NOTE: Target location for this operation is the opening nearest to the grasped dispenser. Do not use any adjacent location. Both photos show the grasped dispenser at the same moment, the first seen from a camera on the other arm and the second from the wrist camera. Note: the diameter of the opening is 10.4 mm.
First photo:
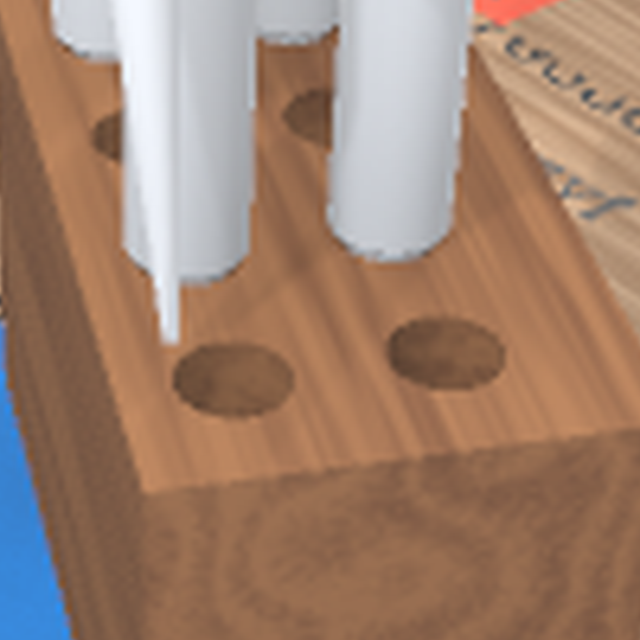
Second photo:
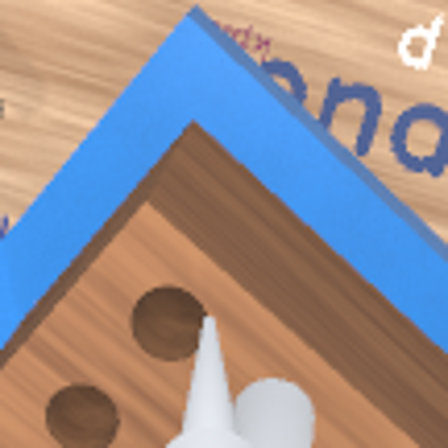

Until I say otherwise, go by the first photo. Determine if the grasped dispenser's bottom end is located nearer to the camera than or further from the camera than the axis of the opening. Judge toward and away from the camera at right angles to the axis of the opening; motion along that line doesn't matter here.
further

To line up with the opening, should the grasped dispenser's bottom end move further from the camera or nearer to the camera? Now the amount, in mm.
2.1 mm nearer

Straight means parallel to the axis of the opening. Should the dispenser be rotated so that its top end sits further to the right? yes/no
yes

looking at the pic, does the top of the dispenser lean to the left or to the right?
left

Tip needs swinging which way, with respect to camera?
Away from the camera.
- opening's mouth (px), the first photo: [233, 379]
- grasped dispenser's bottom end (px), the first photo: [171, 338]
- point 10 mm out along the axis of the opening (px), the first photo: [236, 282]
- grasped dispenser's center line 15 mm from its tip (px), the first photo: [159, 181]
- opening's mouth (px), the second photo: [169, 324]
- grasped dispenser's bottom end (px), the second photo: [209, 321]
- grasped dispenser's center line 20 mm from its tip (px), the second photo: [209, 376]
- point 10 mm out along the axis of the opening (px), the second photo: [159, 348]
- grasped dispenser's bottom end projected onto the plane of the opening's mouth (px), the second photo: [211, 315]
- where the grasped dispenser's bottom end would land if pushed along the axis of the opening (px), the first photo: [171, 362]
